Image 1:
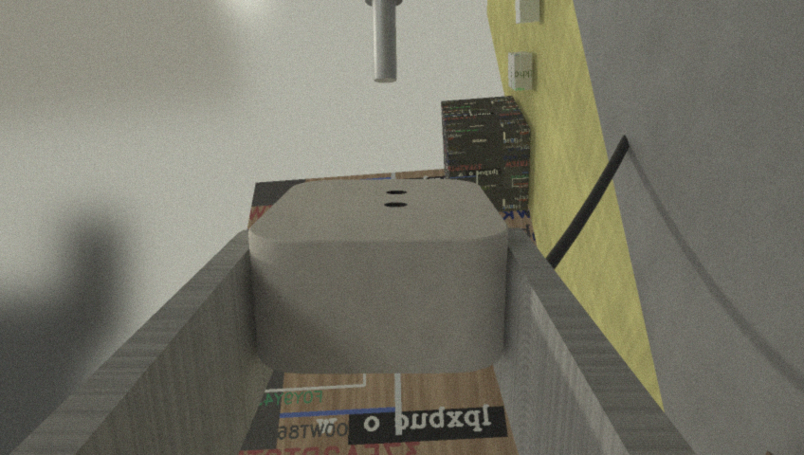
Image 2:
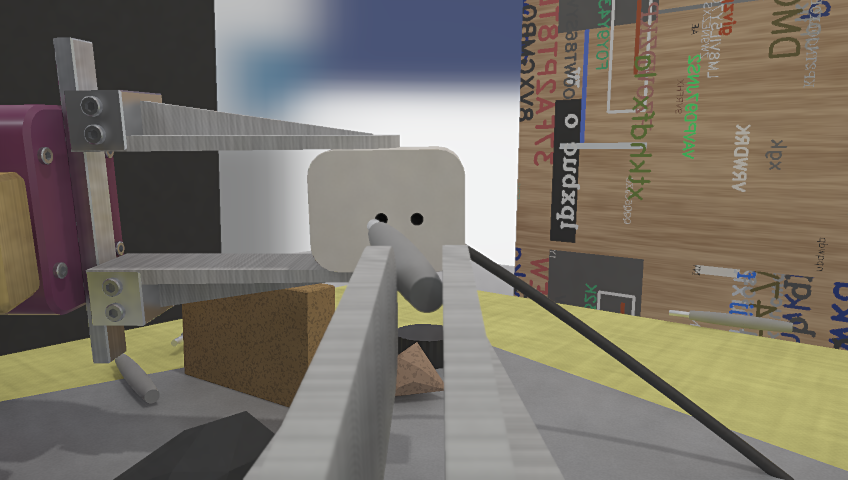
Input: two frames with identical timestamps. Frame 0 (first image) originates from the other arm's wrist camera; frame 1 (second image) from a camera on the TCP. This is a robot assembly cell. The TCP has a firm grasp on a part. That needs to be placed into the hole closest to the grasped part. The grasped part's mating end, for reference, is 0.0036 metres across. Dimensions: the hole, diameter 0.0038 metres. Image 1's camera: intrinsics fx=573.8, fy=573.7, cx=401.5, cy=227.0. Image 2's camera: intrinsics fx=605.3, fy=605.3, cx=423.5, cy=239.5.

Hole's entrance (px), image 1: (395, 204)
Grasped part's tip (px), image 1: (385, 80)
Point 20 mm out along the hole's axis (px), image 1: (394, 75)
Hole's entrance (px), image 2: (381, 219)
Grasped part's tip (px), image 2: (373, 226)
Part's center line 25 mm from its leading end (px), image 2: (387, 243)
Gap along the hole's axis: 19.3 mm
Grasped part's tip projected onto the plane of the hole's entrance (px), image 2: (381, 214)
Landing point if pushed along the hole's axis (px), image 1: (387, 204)

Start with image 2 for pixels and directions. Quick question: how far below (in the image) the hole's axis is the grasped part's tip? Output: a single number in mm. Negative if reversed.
-1.4

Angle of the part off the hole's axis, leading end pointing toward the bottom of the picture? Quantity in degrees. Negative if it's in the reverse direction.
1
